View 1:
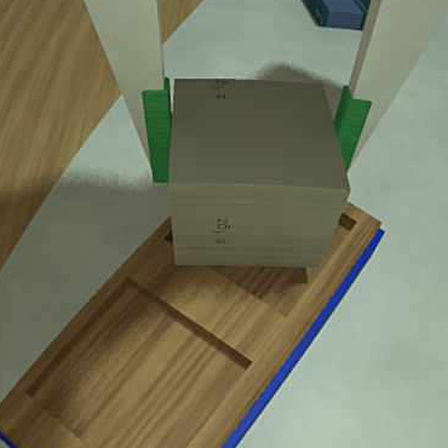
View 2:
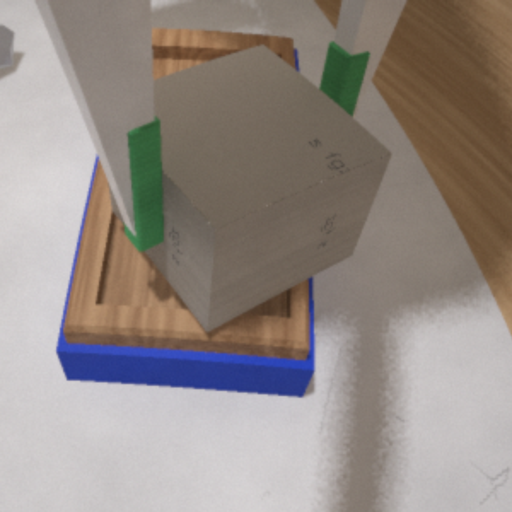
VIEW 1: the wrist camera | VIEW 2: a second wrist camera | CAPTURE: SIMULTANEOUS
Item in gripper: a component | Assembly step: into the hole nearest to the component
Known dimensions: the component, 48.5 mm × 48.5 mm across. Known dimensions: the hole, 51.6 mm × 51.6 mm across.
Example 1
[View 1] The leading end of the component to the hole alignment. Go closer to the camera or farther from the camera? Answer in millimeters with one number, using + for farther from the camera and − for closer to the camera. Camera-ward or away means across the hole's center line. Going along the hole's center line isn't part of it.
-4.2
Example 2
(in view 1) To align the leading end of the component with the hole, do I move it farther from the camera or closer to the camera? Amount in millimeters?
Closer, 4.2 mm
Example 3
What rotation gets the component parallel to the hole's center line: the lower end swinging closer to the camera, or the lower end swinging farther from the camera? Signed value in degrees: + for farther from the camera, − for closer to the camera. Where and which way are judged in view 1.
0
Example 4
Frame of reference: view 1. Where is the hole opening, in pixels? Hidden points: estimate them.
(264, 227)
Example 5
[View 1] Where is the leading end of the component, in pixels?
(245, 209)
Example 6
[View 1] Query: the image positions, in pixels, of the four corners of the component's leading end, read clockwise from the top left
(179, 161), (303, 165), (319, 268), (175, 265)
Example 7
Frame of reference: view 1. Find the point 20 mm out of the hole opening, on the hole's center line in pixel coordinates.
(271, 191)
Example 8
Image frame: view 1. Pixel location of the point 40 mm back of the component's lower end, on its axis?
(255, 126)
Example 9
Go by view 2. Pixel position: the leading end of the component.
(231, 229)
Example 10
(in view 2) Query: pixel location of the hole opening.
(199, 234)
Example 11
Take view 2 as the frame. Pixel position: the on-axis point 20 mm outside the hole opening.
(201, 186)
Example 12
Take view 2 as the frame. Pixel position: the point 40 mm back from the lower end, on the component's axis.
(243, 122)
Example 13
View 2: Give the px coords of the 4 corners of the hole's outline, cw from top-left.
(120, 167), (287, 178), (290, 318), (95, 304)
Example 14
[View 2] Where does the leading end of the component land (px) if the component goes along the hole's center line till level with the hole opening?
(230, 237)
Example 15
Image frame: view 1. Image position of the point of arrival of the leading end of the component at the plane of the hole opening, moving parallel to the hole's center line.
(244, 215)
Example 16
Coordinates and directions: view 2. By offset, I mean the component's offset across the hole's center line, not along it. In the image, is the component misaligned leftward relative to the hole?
No
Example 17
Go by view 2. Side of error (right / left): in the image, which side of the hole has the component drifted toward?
Right
